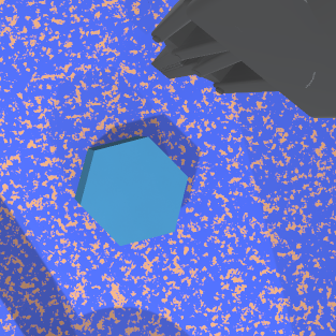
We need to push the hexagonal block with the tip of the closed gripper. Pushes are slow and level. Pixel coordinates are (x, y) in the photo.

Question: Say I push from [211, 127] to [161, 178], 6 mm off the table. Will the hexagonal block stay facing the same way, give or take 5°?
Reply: No
